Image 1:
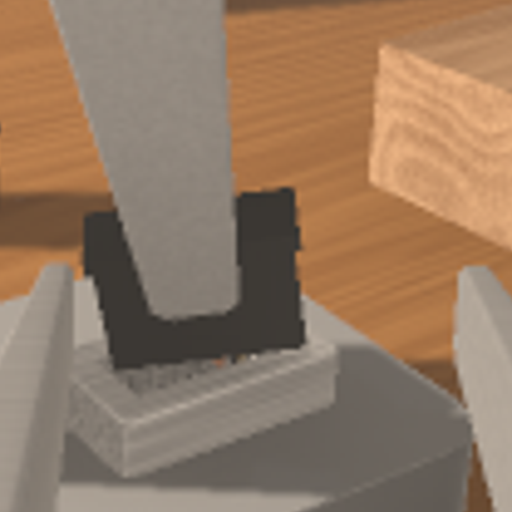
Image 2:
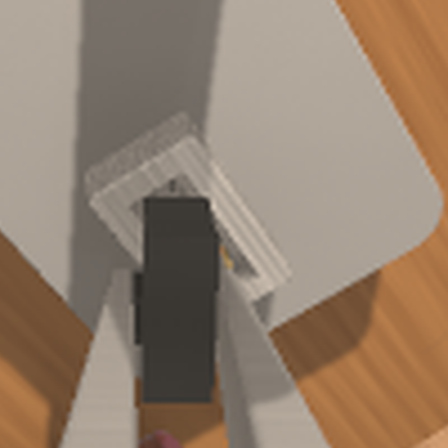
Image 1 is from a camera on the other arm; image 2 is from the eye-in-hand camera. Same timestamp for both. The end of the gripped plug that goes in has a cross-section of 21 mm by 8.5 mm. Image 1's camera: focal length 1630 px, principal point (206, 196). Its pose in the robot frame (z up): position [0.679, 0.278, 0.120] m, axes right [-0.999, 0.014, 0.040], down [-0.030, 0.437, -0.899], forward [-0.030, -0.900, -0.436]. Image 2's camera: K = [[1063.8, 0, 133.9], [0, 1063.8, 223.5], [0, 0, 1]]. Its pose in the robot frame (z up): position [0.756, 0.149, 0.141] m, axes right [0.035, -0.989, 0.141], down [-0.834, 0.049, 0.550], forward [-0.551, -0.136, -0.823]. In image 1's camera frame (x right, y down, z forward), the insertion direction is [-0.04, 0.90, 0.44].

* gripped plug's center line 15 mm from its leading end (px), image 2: (179, 322)
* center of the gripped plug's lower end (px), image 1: (209, 336)
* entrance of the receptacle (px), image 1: (195, 351)
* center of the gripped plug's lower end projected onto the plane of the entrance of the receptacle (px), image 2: (169, 250)
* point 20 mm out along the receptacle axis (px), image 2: (226, 334)
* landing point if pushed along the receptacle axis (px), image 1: (207, 368)
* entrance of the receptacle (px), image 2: (195, 241)
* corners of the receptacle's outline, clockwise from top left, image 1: (94, 359), (248, 310), (293, 343), (137, 396)
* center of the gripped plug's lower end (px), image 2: (174, 268)
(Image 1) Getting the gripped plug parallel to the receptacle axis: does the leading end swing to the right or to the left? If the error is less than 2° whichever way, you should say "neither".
left
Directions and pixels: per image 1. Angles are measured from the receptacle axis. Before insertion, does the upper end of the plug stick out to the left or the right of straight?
left
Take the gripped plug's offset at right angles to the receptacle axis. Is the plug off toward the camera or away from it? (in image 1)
toward
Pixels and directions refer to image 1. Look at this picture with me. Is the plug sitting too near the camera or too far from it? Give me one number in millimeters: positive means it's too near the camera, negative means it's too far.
+4 mm
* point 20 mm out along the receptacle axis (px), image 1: (202, 191)
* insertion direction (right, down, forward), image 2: [-0.14, -0.55, 0.82]
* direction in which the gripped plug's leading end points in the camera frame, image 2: [-0.01, -0.40, 0.92]
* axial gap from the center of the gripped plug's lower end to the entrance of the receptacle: 4 mm
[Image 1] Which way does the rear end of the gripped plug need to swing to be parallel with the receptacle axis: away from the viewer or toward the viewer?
away
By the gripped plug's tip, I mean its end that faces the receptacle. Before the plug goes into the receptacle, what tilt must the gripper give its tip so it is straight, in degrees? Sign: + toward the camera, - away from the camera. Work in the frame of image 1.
+8°
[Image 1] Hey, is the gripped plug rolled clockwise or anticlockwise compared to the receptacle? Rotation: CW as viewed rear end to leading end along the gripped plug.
clockwise
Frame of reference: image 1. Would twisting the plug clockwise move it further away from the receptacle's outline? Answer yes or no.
Yes
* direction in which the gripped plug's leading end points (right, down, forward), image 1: [0.14, 0.82, 0.55]
